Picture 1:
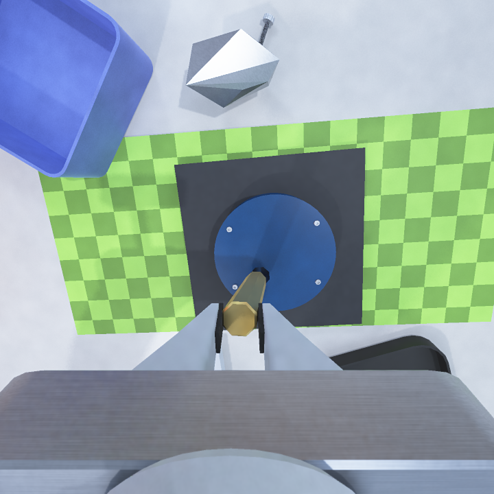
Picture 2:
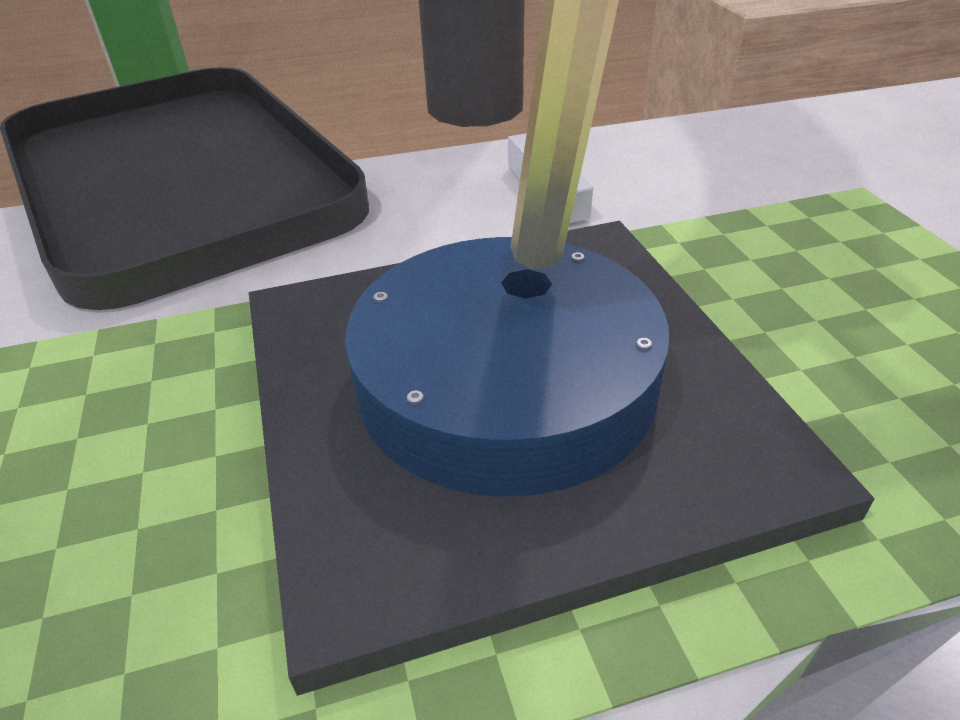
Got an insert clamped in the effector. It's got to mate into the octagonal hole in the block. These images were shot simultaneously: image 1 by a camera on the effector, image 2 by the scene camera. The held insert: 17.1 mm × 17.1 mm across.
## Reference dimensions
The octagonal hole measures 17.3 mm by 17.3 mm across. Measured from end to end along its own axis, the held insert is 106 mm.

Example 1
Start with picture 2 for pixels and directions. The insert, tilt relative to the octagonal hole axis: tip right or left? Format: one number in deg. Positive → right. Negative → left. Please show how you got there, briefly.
Tip at (536, 253)
50 mm back along its center line: (558, 128)
If it were straight, that would be at (539, 114)
The difference has a component of 18.8 px right
At about 3.34 px/mm, that's 18.8 / 3.34 = 5.6 mm
Its back end leans asin(5.6 / 50) = 6° that way, so its tip points left
Final answer: -6
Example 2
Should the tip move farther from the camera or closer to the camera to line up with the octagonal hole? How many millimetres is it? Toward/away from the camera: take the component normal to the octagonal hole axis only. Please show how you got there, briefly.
Picture 2: tip at (536, 253), octagonal hole at (526, 283)
Picture 1: tip at (256, 281), octagonal hole at (259, 276)
Let g be the gap along the axis, d the offset away from picture 2's camera, and s the offset to the right in picture 2
s ≈ 3.1 mm
In picture 2 it looks 10.4 mm out along the axis: 0.82 g + 0.57 d = 10.4
In picture 1 it looks 4.4 mm out along the axis: 0.35 g + 0.9 d - 0.26 s = 4.4
Solving: g = 11.9 mm, d = 1.2 mm
Final answer: closer, 1.2 mm
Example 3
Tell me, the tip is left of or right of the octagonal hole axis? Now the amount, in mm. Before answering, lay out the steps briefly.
Tip at (536, 253), octagonal hole at (526, 283)
Gap along the axis ≈ 12.0 mm
Pushed straight in, it lands at (535, 281)
Its miss has a component of 8.7 px right
Scale that way ≈ 2.76 px/mm
Offset = 8.7 / 2.76 = 3.2 mm
Final answer: right, 3.2 mm
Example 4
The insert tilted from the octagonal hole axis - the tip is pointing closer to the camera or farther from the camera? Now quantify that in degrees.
farther, 10°
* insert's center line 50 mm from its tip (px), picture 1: (250, 294)
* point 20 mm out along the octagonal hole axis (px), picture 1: (259, 284)
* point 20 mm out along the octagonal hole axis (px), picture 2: (527, 235)
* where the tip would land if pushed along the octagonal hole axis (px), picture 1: (256, 276)
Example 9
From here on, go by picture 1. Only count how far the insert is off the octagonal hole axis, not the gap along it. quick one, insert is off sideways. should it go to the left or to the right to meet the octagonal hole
to the right
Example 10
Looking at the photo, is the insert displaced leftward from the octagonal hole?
Yes
